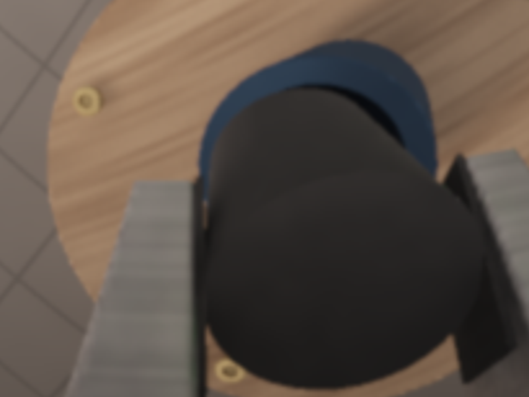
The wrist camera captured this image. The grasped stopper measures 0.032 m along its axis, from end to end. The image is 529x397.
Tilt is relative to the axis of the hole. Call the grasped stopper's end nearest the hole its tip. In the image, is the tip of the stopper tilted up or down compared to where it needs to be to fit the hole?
up
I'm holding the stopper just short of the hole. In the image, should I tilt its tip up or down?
Down
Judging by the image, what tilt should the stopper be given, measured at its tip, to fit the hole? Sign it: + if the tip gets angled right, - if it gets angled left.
17°
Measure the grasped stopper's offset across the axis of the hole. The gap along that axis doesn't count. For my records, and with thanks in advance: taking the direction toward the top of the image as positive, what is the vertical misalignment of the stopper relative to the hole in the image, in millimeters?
+1.3 mm
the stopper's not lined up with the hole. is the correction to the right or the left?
to the right
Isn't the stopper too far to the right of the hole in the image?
No
